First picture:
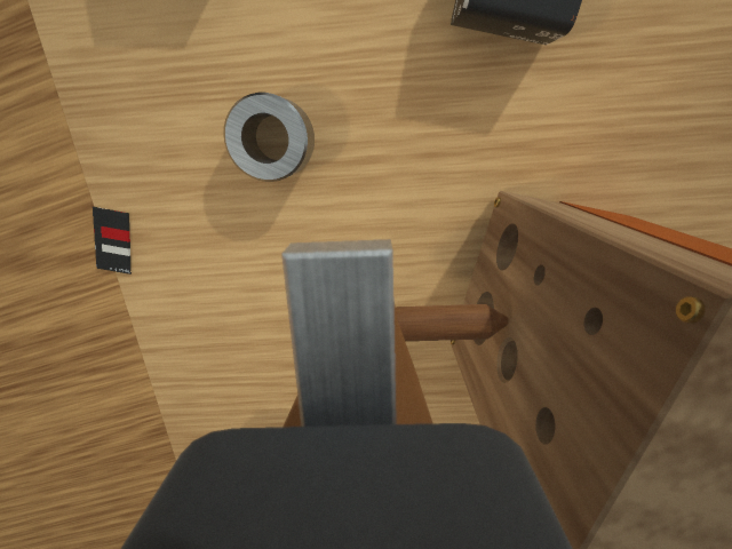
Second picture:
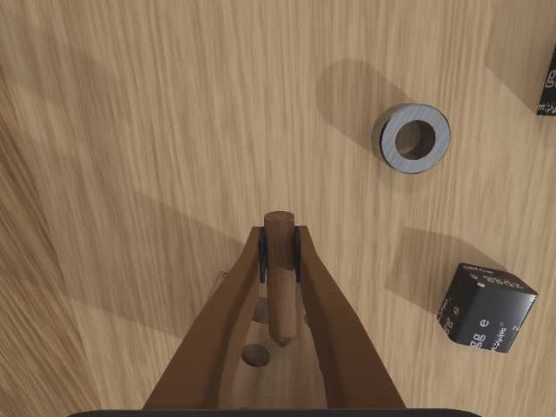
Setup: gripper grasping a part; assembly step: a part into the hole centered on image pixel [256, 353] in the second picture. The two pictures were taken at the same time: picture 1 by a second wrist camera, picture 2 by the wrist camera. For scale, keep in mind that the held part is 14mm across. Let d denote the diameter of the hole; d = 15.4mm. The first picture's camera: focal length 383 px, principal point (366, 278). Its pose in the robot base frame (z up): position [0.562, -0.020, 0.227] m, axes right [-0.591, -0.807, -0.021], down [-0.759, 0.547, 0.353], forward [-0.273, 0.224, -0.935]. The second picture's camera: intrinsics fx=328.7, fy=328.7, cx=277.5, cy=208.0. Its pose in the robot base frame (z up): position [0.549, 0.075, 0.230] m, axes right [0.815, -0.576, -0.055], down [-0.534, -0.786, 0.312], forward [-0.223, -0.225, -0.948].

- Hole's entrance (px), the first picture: (506, 359)
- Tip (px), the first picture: (507, 320)
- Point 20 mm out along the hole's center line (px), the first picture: (457, 350)
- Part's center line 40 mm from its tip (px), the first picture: (407, 323)
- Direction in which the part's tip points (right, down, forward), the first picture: [1.00, -0.03, -0.03]
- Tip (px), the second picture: (282, 345)
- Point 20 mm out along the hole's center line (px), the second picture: (263, 320)
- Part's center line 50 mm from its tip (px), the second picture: (280, 259)
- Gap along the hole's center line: 1.5 mm
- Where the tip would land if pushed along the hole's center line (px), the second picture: (282, 347)
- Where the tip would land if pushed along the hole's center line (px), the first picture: (510, 321)
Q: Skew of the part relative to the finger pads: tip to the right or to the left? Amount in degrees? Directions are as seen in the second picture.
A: 0°
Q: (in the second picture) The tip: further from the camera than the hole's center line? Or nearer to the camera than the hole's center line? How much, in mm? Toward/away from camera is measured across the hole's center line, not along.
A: Further, 9.2 mm
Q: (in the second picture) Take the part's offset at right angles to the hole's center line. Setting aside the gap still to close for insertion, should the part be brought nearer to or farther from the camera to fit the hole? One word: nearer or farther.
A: nearer
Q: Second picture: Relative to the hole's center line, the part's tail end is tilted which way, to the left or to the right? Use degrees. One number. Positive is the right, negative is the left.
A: -14
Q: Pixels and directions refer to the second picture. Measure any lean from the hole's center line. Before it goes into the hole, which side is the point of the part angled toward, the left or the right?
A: It's angled toward the right.
